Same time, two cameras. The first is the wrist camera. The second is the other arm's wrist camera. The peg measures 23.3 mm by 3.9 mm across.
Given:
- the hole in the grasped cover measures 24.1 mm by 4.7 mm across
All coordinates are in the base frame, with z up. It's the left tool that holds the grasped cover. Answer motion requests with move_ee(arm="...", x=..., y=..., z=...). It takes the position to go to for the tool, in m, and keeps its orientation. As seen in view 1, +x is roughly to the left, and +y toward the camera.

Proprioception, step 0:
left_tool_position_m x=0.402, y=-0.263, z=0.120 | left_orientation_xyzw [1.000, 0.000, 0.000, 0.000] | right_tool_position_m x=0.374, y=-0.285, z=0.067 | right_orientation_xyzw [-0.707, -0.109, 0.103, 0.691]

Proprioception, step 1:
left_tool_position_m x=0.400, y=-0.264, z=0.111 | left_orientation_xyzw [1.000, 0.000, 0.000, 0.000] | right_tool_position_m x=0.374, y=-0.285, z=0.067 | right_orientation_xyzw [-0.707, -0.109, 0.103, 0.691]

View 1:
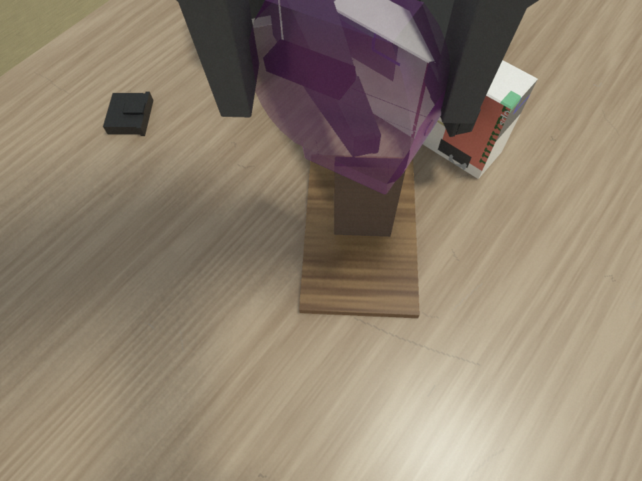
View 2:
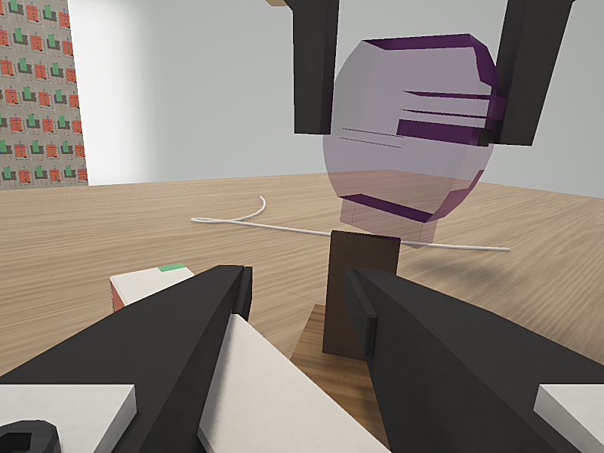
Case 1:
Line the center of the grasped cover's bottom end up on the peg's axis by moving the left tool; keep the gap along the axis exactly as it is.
move_ee(arm="left", x=0.394, y=-0.266, z=0.111)
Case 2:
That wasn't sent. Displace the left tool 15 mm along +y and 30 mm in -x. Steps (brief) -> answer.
Now at x=0.400, y=-0.264, z=0.111
Move by x=-0.030, y=0.015, z=0.000
x: 0.400 - 0.030 = 0.370
y: -0.264 + 0.015 = -0.249
z: 0.111 + 0.000 = 0.111
Answer: move_ee(arm="left", x=0.370, y=-0.249, z=0.111)
